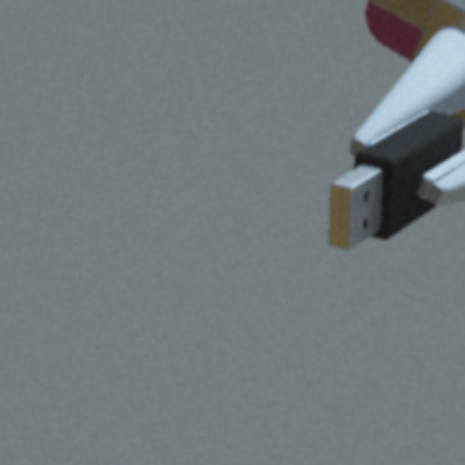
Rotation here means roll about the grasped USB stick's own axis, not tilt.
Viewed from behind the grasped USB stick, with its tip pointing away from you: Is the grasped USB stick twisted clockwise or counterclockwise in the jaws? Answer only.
Clockwise
